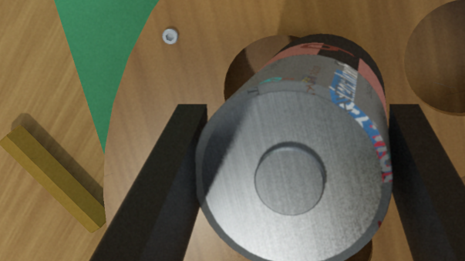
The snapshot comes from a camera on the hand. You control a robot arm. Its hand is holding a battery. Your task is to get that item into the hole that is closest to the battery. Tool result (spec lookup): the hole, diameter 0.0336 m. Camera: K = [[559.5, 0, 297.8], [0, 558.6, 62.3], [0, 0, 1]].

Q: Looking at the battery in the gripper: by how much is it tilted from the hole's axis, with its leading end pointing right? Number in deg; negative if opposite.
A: +6
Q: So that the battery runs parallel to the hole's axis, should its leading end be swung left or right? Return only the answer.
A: Left
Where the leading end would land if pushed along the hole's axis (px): (322, 86)
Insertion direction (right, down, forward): [0.03, -0.27, 0.96]
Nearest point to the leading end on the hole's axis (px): (281, 100)
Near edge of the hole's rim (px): (286, 35)
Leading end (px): (323, 94)
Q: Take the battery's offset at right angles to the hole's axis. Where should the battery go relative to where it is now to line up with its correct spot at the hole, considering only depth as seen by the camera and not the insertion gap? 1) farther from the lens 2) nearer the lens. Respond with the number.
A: 1
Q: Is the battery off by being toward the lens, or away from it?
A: Toward the lens, 2.5 mm.
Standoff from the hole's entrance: 0.62 cm
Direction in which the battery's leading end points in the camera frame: [0.13, -0.17, 0.98]
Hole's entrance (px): (283, 92)
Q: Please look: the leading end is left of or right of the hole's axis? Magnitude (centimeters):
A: 1.10 cm right
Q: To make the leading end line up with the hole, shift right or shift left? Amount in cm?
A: 1.10 cm left
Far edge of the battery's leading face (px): (318, 152)
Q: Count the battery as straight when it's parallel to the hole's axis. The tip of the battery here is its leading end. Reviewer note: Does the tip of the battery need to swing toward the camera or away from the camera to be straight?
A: The tip needs to swing 5° toward the camera.
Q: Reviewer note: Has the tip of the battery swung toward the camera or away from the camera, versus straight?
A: The tip has swung 5° away from the camera.
